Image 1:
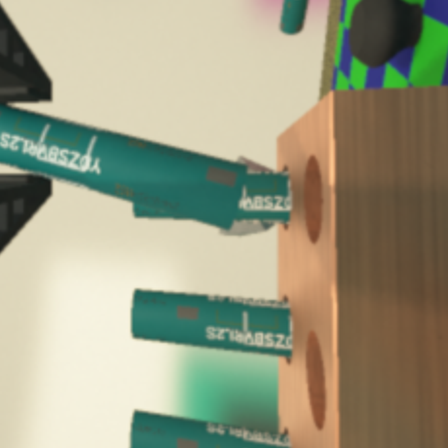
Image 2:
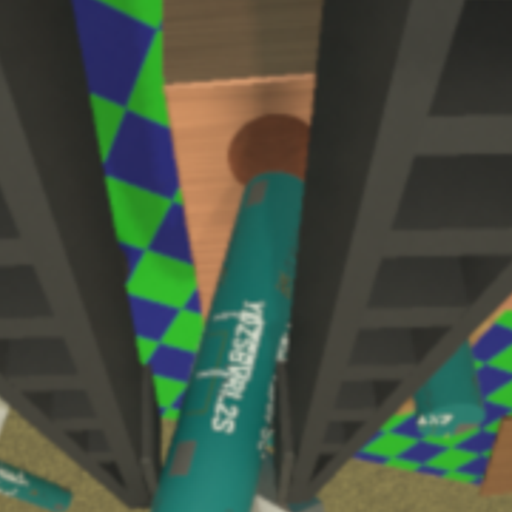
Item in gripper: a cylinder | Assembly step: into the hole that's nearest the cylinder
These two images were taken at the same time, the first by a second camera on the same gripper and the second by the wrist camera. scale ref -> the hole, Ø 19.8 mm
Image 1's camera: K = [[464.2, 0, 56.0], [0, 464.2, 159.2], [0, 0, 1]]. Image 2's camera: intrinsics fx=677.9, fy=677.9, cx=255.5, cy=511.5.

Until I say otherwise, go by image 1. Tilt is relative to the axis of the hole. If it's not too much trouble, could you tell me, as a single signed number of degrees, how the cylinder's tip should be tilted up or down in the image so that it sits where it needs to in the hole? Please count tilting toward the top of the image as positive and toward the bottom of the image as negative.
+15°
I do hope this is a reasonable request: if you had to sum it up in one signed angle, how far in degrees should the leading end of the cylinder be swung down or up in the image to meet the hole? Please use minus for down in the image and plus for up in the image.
+15°
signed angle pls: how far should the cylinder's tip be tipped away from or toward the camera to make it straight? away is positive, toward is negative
-2°
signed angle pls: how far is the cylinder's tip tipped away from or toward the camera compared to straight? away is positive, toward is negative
+2°
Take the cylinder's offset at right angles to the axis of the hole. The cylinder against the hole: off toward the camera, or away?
toward the camera
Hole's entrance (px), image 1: [312, 198]
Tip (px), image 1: [237, 197]
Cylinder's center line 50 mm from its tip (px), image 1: [39, 143]
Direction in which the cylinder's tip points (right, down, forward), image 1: [0.92, 0.26, -0.28]
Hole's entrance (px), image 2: [274, 156]
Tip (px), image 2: [280, 206]
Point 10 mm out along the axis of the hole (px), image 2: [277, 191]
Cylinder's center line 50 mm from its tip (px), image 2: [226, 415]
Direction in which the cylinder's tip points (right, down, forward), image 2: [0.20, -0.90, 0.39]
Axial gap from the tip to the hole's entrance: 15.5 mm
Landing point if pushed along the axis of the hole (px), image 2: [274, 149]
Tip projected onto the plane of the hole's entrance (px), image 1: [314, 199]
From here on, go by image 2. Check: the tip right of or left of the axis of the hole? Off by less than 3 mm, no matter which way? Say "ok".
ok
